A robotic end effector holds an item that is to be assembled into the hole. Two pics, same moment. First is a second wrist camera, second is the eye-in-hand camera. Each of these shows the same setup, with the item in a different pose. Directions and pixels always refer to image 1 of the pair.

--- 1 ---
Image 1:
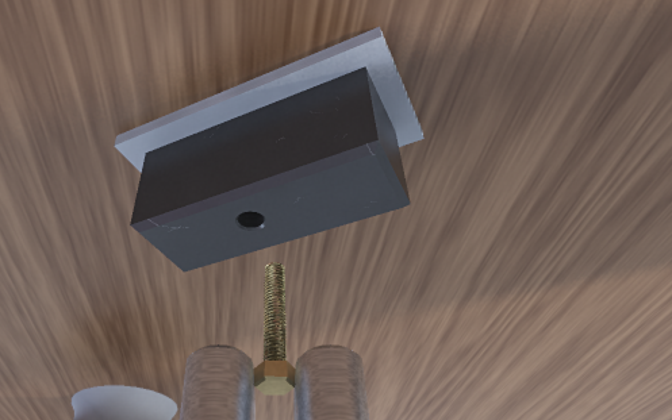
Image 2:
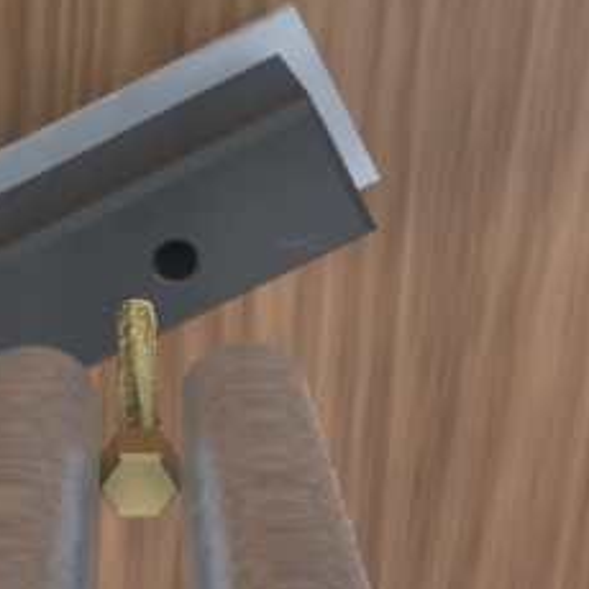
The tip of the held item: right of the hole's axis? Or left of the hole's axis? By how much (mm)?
right, 5.0 mm
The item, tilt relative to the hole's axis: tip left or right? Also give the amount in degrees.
0 degrees
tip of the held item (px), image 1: x=274, y=267

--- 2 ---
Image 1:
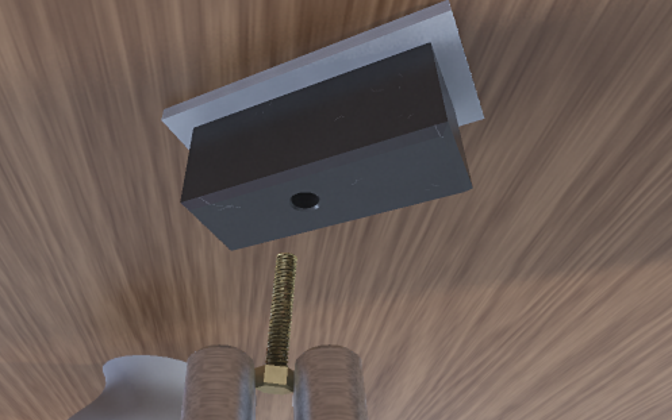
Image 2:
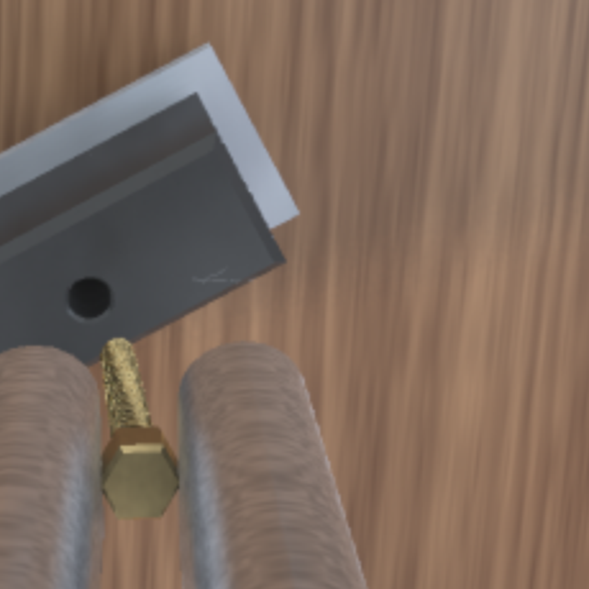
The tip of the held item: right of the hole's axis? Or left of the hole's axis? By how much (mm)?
left, 3.3 mm
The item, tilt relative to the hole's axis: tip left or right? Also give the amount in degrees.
right, 4 degrees
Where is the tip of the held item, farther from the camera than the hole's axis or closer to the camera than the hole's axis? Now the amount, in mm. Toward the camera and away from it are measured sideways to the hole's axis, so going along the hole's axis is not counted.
closer, 0.1 mm
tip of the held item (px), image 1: x=286, y=256

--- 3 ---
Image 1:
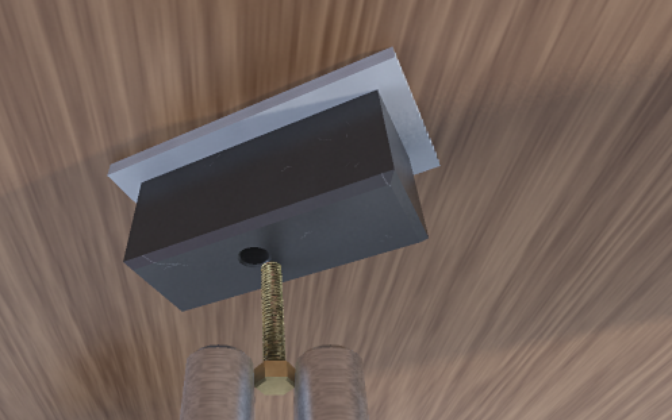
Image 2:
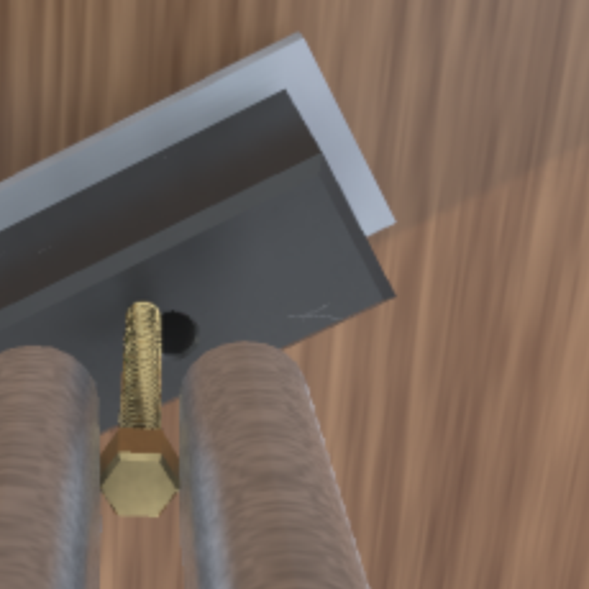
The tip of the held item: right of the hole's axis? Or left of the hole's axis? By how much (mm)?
right, 3.3 mm
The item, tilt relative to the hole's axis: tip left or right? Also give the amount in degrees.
left, 2 degrees
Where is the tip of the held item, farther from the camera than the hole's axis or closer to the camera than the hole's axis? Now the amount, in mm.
farther, 2.6 mm
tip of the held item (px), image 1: x=271, y=267

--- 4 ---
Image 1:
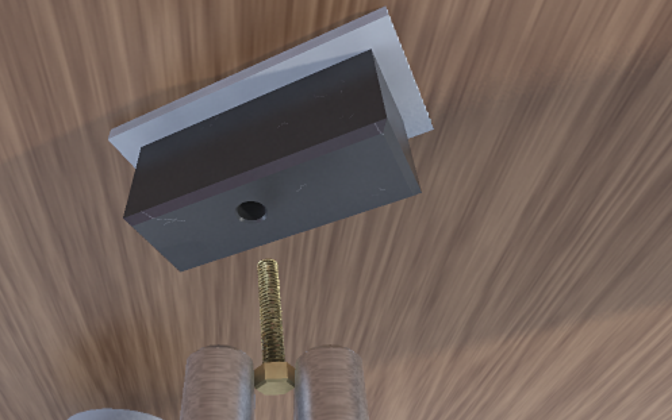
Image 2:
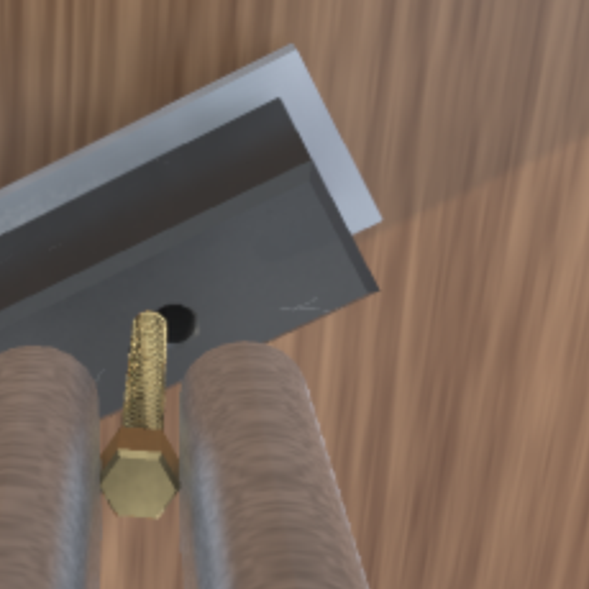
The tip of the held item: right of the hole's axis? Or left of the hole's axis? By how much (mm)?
right, 3.3 mm
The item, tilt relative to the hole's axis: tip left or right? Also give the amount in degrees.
left, 4 degrees
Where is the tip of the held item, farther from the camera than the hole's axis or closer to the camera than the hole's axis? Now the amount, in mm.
farther, 5.6 mm
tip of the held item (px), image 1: x=267, y=263

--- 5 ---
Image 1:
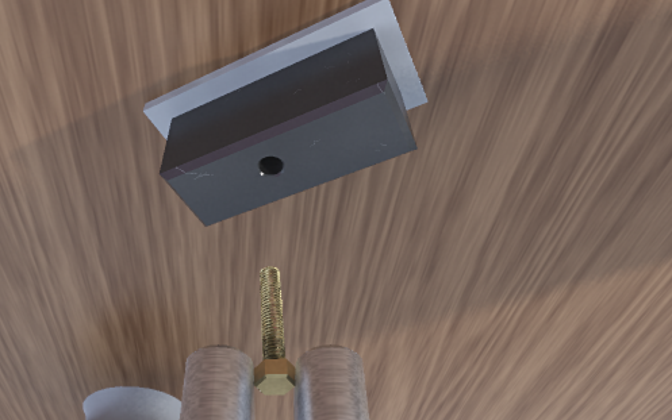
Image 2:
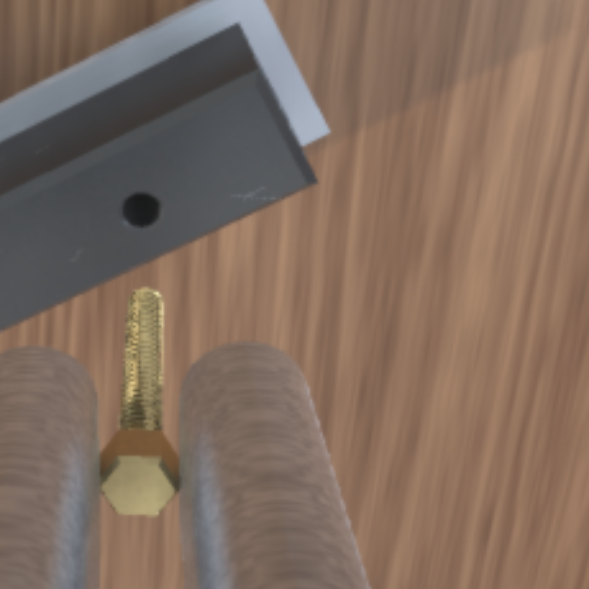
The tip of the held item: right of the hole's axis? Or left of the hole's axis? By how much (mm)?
left, 0.1 mm
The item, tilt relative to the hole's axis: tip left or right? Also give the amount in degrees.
left, 3 degrees
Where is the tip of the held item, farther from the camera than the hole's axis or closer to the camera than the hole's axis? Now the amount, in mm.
farther, 4.2 mm
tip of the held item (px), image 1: x=269, y=272

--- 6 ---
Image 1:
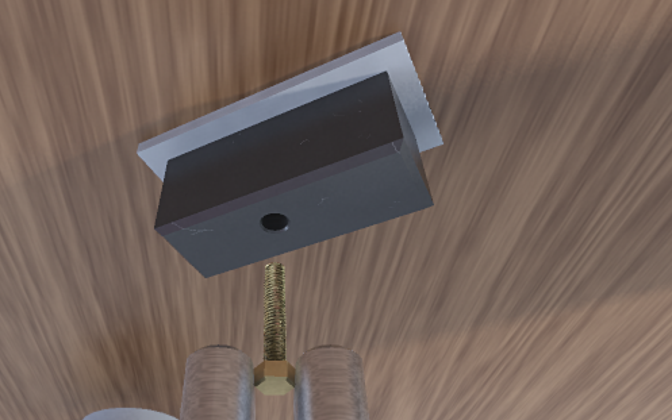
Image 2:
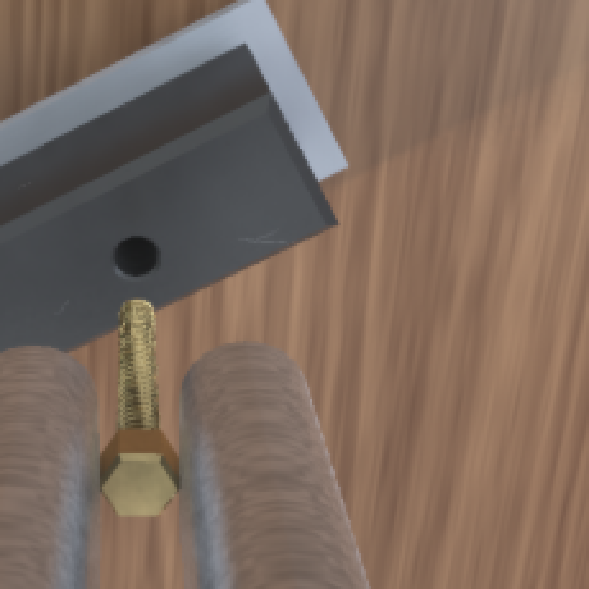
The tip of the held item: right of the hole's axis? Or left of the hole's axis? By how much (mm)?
0.0 mm
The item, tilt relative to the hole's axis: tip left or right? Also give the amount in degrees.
0 degrees
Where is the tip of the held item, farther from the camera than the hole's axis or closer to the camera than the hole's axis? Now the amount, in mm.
0.0 mm
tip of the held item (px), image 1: x=274, y=267
